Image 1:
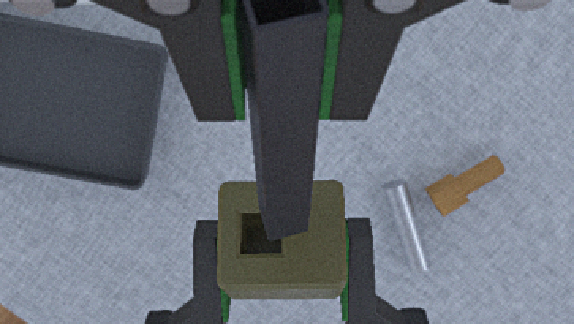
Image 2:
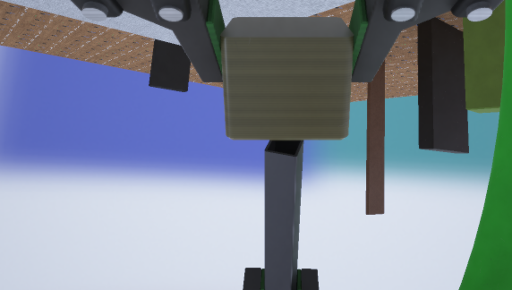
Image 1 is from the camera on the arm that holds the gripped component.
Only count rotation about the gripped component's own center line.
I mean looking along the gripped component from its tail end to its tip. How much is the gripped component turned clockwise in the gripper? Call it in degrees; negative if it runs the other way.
-15

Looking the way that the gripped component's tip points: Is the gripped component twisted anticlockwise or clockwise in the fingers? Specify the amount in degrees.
15° anticlockwise

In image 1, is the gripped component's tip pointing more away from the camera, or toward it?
away
